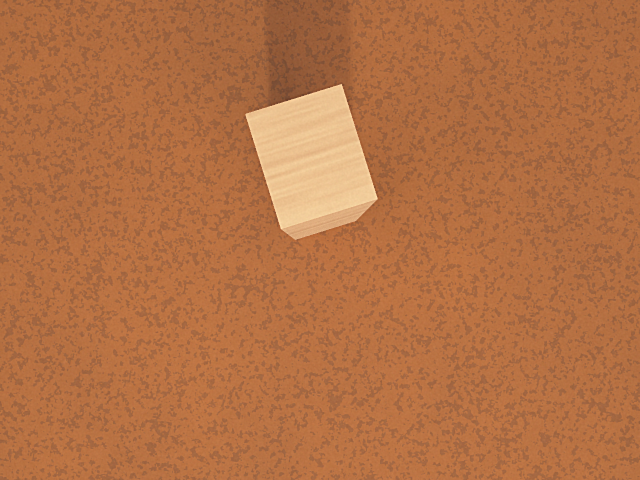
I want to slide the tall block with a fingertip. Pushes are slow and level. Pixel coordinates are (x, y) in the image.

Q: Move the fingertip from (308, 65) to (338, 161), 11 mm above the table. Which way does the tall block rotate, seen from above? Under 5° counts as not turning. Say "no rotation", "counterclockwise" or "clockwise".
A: clockwise

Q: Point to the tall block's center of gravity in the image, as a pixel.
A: (313, 179)
